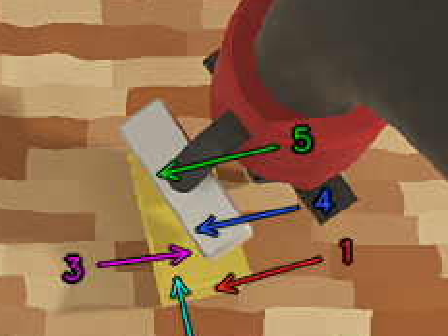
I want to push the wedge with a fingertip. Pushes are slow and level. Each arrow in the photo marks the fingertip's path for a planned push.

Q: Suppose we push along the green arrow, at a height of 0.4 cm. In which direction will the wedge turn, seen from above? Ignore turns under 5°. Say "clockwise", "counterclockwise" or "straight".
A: counterclockwise
